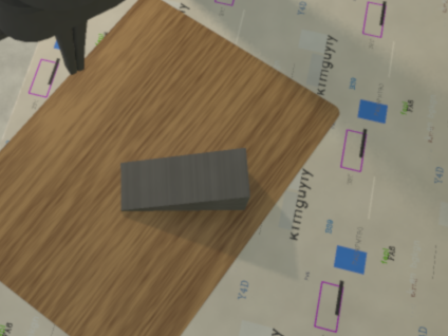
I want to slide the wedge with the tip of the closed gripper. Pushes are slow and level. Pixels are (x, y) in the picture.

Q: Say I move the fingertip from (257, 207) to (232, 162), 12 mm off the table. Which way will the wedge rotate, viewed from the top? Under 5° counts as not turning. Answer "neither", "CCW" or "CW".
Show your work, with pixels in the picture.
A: In the picture, it goes mostly up.
The center of mass is at (199, 181).
The push's line passes right of the center of mass.
Pushing up, right of the center of mass, turns it counterclockwise.
Answer: CCW
